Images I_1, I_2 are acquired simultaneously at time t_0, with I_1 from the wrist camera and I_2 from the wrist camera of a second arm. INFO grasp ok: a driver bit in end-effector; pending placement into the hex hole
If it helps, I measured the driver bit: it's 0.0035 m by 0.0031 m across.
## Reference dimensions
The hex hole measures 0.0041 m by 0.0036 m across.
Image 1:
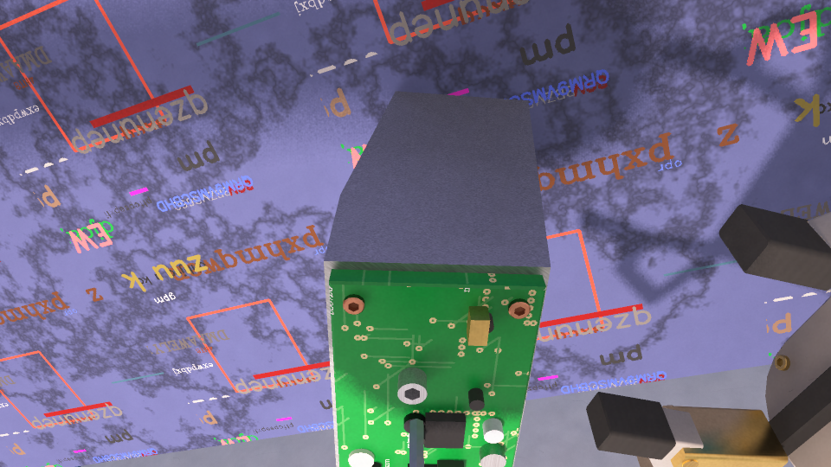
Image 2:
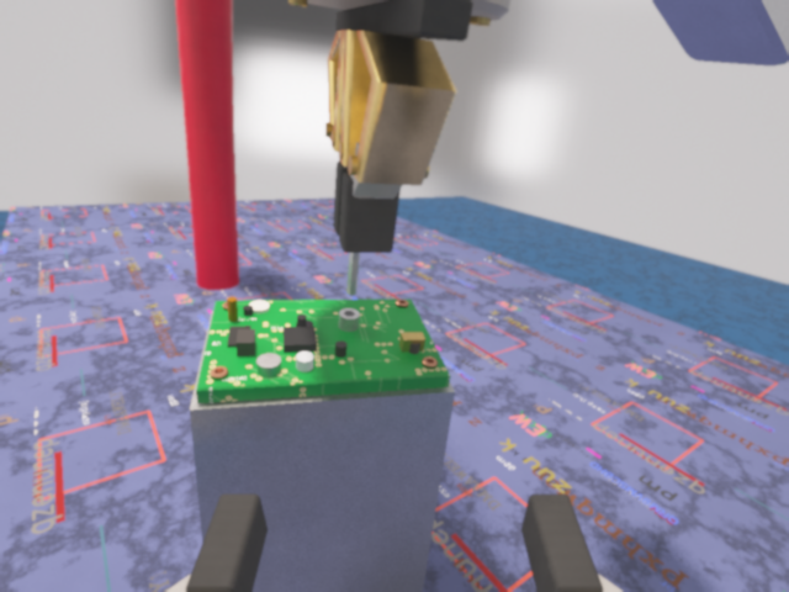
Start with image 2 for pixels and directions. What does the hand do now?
Shift the driver bit 1.0 mm away from the viewer. Then push it straight in.
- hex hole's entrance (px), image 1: (412, 394)
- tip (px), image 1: (416, 423)
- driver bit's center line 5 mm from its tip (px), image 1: (416, 441)
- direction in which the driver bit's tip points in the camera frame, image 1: [0.00, -0.51, 0.86]
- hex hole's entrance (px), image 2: (349, 313)
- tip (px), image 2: (351, 293)
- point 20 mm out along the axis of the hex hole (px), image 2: (353, 261)
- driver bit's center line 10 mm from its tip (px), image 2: (353, 266)
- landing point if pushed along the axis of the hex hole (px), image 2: (349, 315)
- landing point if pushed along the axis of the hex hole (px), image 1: (416, 394)
